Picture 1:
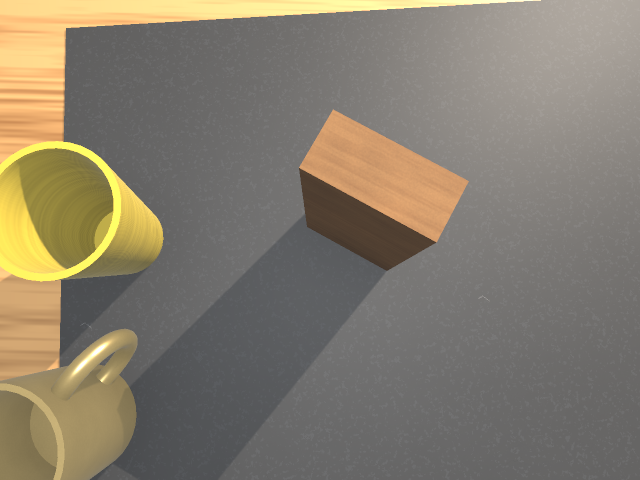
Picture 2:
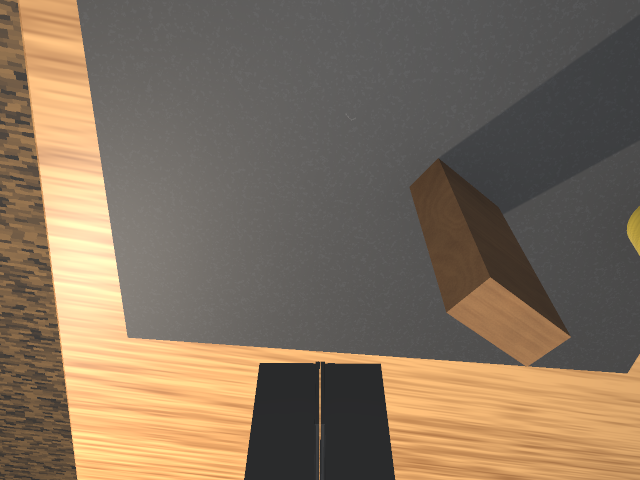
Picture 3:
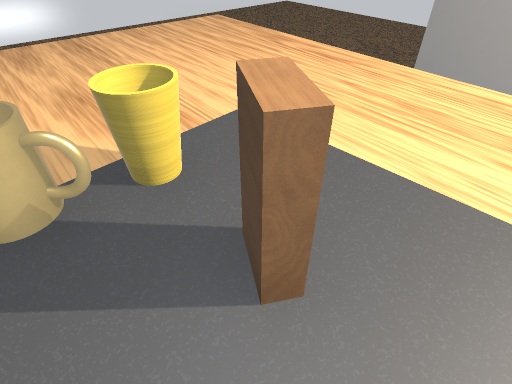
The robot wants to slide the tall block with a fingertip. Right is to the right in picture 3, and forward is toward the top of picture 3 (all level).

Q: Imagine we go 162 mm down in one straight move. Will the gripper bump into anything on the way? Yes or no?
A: No
